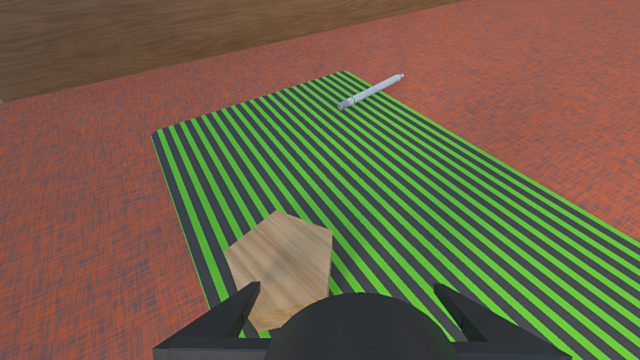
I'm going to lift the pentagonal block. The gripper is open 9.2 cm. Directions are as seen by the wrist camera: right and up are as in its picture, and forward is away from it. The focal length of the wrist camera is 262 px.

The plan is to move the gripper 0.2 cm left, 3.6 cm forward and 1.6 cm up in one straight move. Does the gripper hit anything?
Yes.

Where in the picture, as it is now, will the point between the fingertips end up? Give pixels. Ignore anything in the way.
[337, 240]

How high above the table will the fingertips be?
2.1 cm
